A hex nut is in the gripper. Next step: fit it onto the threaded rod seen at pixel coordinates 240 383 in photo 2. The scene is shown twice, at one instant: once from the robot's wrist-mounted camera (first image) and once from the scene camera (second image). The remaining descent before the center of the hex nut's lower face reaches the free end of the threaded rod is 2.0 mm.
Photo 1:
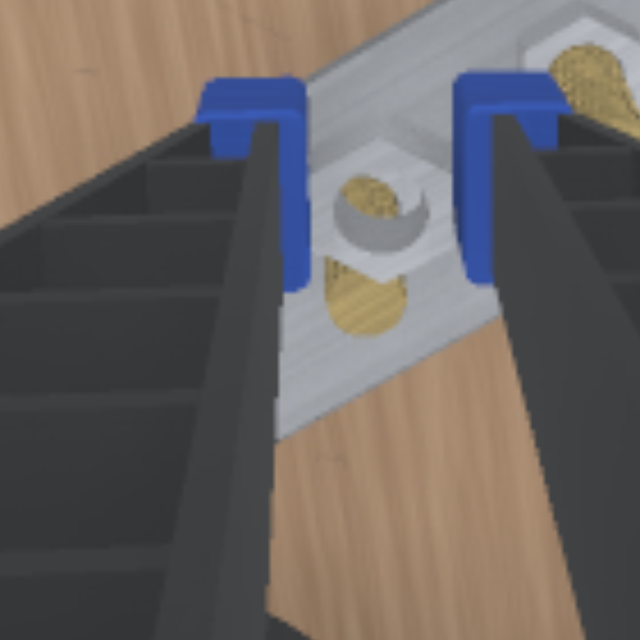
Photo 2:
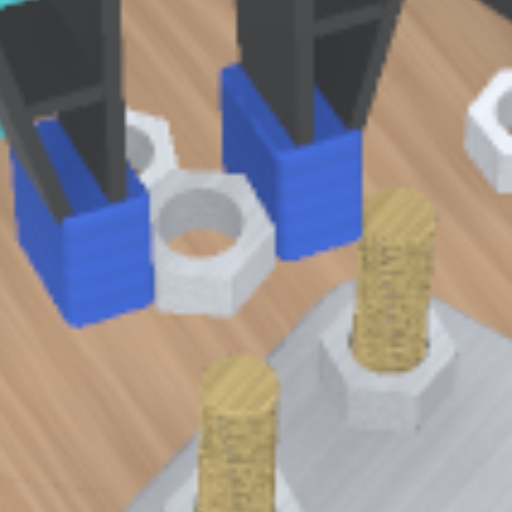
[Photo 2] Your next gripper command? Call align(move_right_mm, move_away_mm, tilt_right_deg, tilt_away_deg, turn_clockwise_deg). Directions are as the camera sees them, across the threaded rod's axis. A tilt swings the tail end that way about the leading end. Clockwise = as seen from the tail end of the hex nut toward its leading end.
align(4.2, -13.6, 3, 5, 0)
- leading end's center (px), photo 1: (384, 177)
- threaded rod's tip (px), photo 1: (366, 303)
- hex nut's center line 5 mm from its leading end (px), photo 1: (382, 202)
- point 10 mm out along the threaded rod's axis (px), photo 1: (369, 354)
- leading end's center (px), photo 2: (202, 263)
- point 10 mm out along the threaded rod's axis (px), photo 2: (243, 317)
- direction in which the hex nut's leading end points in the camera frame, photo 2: [0.01, 0.68, 0.73]
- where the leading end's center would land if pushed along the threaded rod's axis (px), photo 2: (202, 276)
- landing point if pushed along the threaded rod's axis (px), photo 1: (383, 168)
